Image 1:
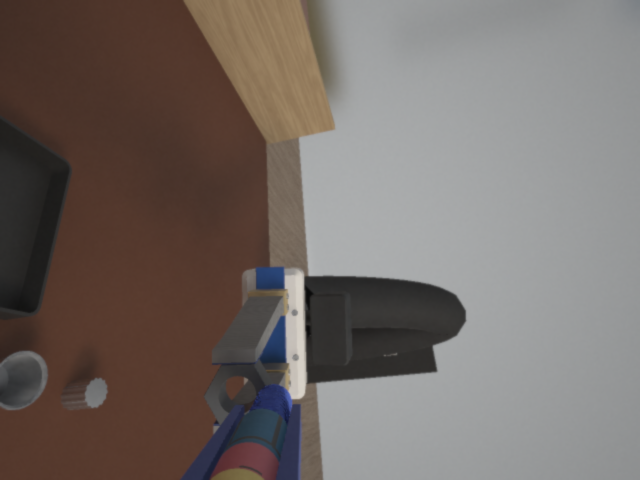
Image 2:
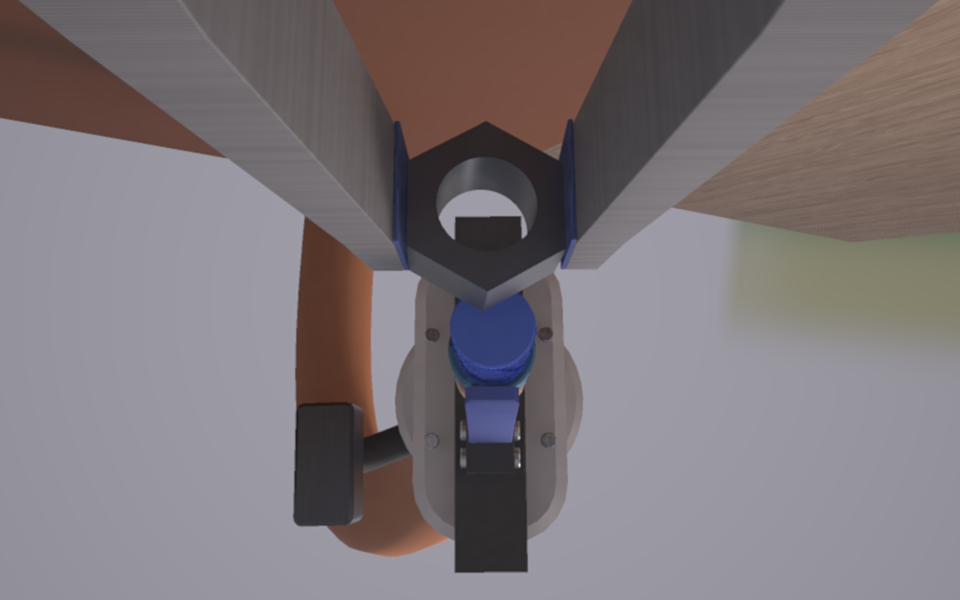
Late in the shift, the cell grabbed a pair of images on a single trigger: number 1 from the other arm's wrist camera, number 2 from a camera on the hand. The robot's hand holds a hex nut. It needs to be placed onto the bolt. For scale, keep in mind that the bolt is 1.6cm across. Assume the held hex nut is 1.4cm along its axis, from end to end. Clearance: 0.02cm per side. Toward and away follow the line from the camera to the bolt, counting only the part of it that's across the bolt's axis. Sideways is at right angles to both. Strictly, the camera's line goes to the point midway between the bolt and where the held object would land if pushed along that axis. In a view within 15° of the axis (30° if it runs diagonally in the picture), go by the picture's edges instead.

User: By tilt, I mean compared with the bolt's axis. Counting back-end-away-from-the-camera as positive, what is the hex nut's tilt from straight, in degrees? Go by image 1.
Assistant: 4.6 degrees

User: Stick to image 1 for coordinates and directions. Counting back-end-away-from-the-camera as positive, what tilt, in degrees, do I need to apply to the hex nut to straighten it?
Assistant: -4.6 degrees

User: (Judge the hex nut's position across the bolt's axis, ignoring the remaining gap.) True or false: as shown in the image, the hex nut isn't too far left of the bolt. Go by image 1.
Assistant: False
